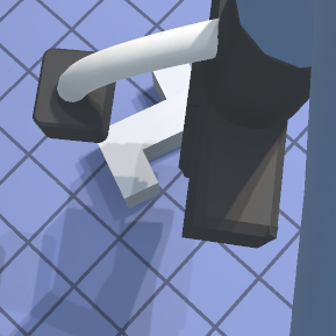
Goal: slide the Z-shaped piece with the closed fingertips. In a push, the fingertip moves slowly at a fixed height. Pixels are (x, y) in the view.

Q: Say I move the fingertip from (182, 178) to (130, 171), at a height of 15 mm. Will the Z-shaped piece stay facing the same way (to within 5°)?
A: No.
